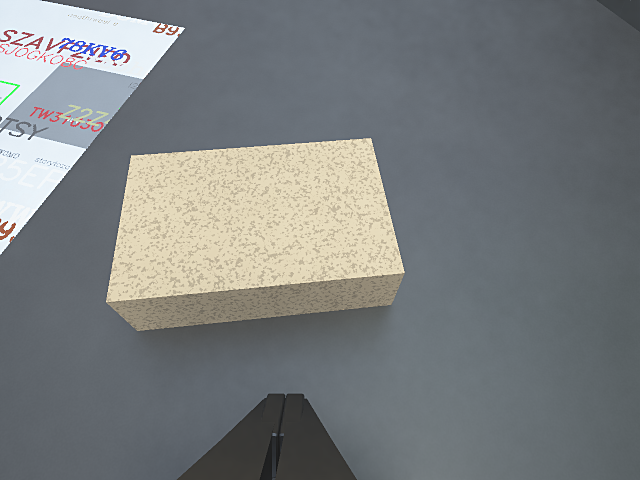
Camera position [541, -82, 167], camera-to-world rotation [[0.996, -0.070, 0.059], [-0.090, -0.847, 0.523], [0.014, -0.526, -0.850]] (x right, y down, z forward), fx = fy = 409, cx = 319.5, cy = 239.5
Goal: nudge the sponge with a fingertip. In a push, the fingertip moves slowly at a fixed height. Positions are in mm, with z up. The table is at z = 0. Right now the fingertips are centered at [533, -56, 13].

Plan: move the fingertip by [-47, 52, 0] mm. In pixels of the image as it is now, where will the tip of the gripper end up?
[165, 287]

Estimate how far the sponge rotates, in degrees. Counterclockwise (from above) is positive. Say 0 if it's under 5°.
-16
